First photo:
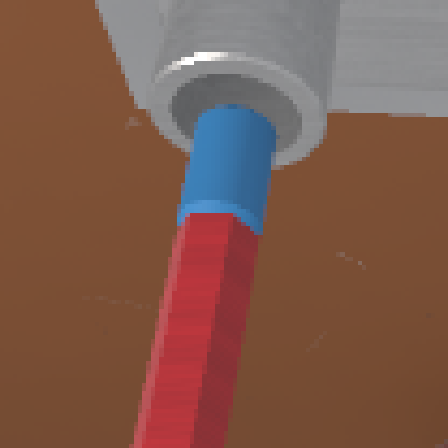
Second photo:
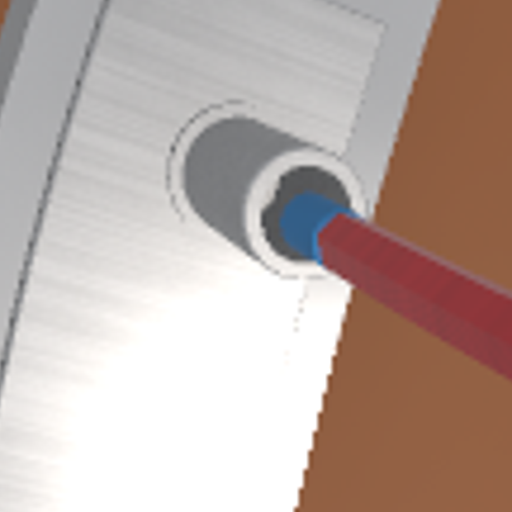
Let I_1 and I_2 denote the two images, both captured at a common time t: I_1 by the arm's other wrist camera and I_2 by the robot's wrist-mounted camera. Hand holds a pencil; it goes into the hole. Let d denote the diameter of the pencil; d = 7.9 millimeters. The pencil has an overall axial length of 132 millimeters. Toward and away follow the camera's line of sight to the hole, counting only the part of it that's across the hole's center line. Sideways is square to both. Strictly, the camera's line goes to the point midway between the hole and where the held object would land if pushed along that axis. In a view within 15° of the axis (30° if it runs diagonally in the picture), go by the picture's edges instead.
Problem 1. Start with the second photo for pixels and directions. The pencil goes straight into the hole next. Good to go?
Yes. It's lined up and straight, so slide it straight in.

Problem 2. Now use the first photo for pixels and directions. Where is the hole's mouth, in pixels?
x=235, y=117

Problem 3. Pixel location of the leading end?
x=237, y=124

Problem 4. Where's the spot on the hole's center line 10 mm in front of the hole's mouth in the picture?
x=220, y=197

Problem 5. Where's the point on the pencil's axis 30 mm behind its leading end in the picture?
x=187, y=397

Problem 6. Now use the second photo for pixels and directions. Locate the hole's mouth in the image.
x=306, y=215

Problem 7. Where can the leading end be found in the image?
x=306, y=221

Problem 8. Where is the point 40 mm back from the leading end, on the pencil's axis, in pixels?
x=448, y=301

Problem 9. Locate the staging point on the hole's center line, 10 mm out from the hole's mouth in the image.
x=336, y=231

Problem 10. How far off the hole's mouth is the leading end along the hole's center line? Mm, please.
1 mm

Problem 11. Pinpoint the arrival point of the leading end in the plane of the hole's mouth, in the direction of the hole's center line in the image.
x=302, y=218

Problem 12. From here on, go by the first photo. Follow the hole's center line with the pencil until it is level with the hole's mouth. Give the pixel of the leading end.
x=239, y=113
